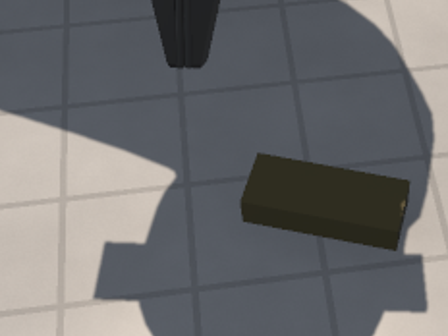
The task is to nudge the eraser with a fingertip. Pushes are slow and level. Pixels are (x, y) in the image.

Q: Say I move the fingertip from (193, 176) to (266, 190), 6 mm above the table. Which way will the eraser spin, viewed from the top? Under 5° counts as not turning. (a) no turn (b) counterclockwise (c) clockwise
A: a
